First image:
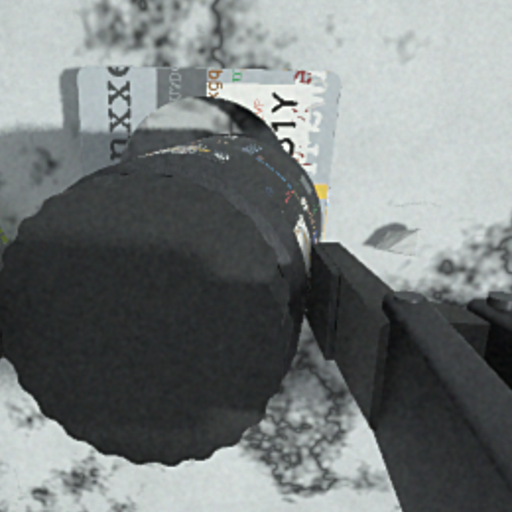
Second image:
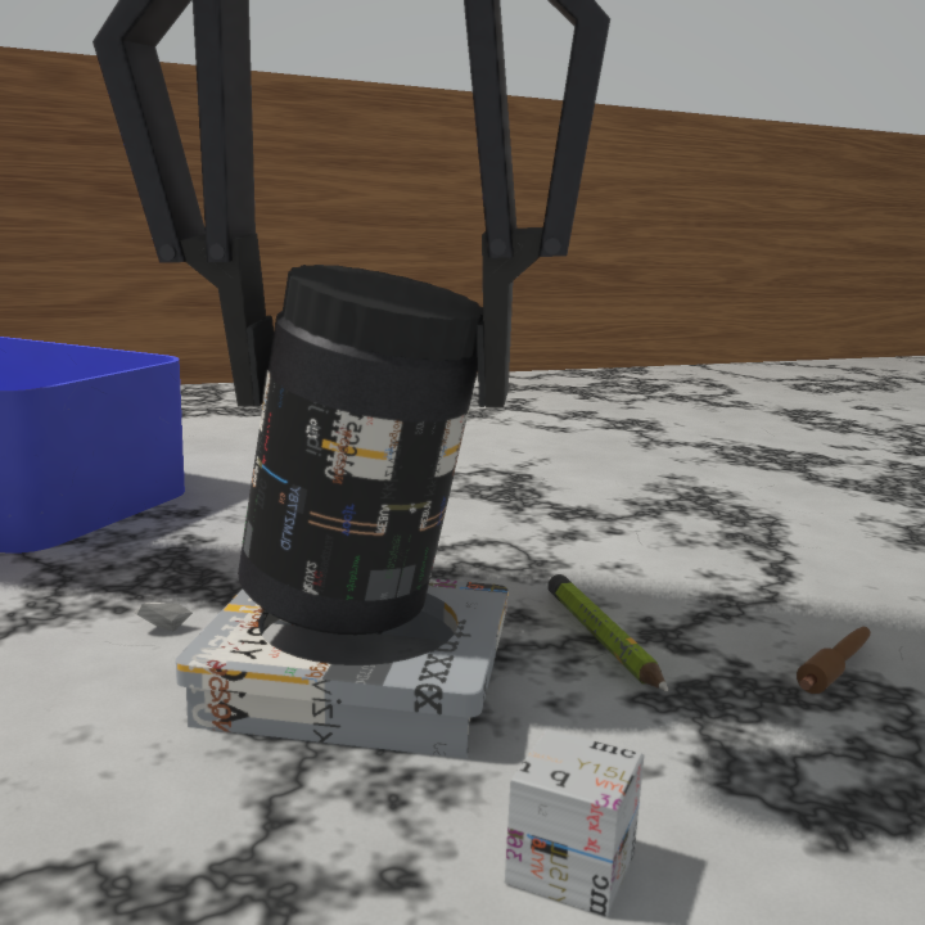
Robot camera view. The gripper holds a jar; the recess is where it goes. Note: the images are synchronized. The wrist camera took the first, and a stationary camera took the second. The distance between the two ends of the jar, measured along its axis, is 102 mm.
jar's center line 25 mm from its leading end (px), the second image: (345, 520)
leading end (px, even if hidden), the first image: (234, 221)
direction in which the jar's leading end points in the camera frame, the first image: [0.26, -0.31, 0.91]
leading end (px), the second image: (332, 587)
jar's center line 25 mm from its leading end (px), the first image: (219, 238)
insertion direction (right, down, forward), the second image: [-0.04, 0.96, 0.27]
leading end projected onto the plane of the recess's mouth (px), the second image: (332, 603)
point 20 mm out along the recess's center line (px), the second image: (359, 562)
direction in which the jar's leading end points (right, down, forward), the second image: [-0.21, 0.91, 0.35]
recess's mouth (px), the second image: (359, 619)

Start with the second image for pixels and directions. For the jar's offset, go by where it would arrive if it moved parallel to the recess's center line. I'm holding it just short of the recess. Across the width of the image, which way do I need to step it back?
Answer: To the right.

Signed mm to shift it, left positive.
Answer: -8.9 mm

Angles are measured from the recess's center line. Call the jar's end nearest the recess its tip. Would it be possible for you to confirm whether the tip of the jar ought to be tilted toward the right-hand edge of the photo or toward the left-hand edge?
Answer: It ought to be tilted toward the right-hand edge.

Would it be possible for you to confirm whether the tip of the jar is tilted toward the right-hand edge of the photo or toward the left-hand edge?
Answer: It is tilted toward the left-hand edge.
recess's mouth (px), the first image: (203, 188)
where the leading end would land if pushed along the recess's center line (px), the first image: (234, 217)

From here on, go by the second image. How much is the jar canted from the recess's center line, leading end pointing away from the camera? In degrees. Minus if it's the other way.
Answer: 6
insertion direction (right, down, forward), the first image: [0.08, -0.38, 0.92]

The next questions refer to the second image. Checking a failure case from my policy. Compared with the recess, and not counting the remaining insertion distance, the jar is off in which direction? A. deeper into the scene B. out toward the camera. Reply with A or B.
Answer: A

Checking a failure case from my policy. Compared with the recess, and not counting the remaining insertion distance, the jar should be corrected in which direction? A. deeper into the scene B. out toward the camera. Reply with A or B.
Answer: B

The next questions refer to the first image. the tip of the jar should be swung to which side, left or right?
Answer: left

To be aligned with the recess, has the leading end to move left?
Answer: yes

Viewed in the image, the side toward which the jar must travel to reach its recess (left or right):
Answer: Left

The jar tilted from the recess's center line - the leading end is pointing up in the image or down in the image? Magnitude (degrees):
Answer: 4° down

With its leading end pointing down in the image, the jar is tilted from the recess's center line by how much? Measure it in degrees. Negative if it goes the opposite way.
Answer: 4
